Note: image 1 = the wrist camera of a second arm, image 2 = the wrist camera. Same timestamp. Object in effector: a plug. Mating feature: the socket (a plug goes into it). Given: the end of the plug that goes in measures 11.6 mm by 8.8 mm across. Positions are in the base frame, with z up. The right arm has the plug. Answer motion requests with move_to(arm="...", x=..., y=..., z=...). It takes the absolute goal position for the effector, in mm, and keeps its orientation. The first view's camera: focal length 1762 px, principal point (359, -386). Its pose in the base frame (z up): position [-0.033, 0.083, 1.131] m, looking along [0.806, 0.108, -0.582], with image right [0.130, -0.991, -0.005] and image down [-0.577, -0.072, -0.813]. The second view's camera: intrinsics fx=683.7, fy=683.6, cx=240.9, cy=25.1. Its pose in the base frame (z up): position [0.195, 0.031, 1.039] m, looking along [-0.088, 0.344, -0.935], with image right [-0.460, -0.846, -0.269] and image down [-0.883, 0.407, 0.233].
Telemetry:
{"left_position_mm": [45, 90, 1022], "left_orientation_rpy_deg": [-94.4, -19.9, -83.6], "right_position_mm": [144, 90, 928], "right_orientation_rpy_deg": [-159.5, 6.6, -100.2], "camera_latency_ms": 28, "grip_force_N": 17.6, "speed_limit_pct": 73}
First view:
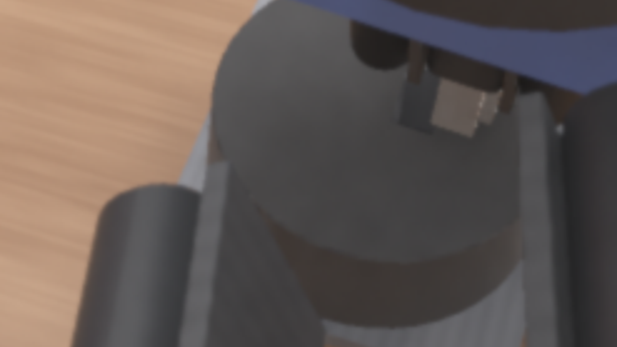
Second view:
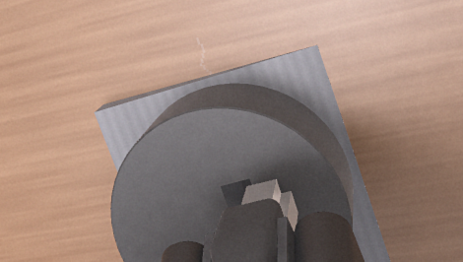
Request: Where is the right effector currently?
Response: [144, 90, 928]
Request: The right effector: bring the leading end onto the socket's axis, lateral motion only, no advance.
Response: move_to(arm="right", x=145, y=96, z=929)
